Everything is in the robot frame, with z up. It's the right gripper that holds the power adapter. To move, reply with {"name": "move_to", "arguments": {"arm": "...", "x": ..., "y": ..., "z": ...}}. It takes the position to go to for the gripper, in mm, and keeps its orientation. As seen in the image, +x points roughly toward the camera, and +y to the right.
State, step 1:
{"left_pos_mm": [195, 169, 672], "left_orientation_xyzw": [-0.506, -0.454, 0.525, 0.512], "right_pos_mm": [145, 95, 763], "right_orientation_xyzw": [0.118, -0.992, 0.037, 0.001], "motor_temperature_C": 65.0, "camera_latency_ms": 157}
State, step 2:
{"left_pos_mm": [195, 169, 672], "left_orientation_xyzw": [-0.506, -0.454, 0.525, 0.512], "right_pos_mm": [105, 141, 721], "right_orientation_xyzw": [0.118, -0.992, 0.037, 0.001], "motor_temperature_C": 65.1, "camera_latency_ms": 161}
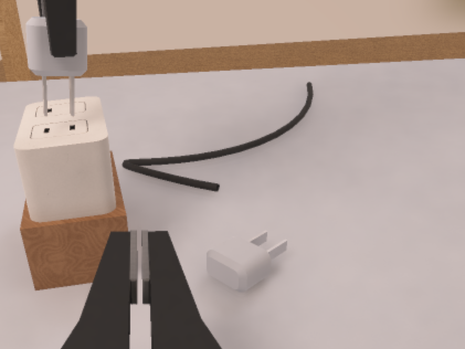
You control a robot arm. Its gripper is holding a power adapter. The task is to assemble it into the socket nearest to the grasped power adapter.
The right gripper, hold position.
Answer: {"name": "move_to", "arguments": {"arm": "right", "x": 105, "y": 141, "z": 721}}
